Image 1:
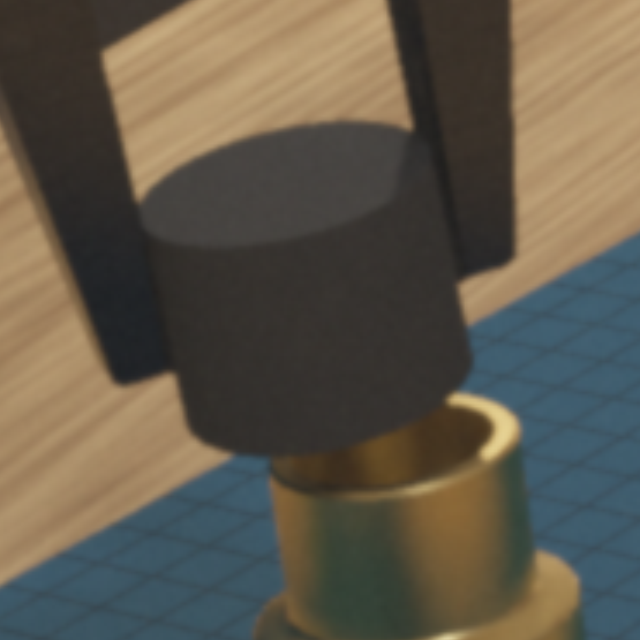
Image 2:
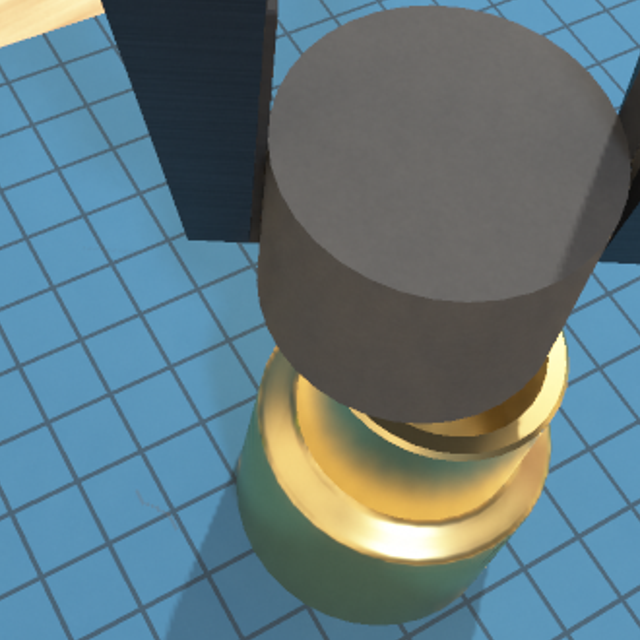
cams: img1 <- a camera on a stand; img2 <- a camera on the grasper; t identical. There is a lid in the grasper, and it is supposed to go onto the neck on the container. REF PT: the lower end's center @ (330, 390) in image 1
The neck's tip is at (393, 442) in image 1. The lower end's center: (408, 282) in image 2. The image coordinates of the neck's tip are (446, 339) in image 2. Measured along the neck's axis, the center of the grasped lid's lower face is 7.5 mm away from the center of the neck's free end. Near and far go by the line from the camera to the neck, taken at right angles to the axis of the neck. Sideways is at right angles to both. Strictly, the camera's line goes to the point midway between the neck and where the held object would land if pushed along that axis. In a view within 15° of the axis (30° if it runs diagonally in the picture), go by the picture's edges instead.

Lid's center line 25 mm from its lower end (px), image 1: (289, 203)
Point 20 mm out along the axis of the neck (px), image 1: (372, 289)
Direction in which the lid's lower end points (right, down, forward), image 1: [0.14, 0.94, 0.32]
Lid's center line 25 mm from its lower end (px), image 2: (444, 158)
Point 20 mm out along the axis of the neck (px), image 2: (491, 251)
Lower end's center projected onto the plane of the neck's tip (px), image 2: (395, 313)
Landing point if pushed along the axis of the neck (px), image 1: (338, 447)
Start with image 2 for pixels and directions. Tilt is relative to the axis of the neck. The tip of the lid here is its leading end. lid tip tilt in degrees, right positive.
4
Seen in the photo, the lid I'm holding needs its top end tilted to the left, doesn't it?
No
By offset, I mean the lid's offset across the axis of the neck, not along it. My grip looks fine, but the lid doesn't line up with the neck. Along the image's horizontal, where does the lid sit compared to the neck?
To the left of it.
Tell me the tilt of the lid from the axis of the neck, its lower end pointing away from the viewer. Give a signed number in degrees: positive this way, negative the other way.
3
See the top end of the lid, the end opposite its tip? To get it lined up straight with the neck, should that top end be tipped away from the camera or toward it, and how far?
Away from the camera, 3 degrees.
